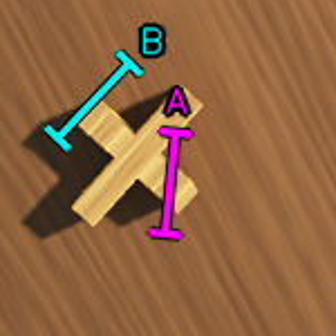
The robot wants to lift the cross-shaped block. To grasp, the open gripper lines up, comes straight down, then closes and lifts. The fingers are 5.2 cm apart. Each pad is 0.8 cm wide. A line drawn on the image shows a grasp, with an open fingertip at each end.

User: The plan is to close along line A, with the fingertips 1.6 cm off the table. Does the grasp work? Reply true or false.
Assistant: false
